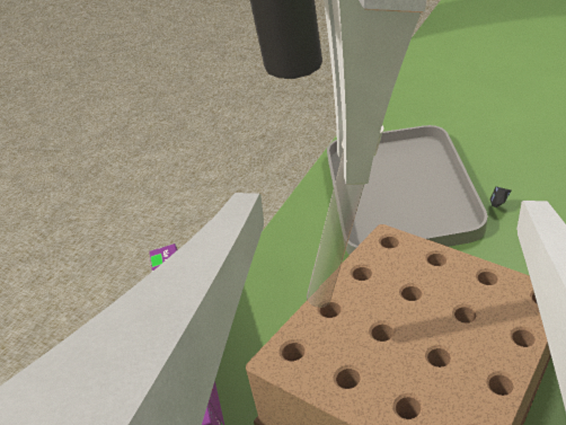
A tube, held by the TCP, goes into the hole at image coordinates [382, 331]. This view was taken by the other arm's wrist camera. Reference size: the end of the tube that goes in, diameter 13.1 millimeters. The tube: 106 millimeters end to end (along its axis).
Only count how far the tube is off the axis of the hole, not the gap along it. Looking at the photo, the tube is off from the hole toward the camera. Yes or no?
Yes
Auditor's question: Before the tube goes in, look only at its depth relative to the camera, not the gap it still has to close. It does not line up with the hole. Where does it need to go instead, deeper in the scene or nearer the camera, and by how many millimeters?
Deeper in the scene, 12.3 mm
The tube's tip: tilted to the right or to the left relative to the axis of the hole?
left
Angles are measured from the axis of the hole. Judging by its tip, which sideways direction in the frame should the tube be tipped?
Right
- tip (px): [318, 299]
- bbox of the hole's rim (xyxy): [371, 322, 393, 339]
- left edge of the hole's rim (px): [371, 332]
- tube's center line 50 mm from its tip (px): [338, 226]
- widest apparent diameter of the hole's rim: 22 px
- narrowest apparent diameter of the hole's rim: 17 px
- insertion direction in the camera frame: [-0.01, 0.78, 0.62]
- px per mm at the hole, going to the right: 1.6
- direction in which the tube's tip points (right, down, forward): [-0.27, 0.78, 0.57]
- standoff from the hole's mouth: 43.8 mm
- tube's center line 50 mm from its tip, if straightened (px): [310, 226]
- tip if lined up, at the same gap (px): [381, 278]
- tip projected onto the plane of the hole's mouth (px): [324, 352]
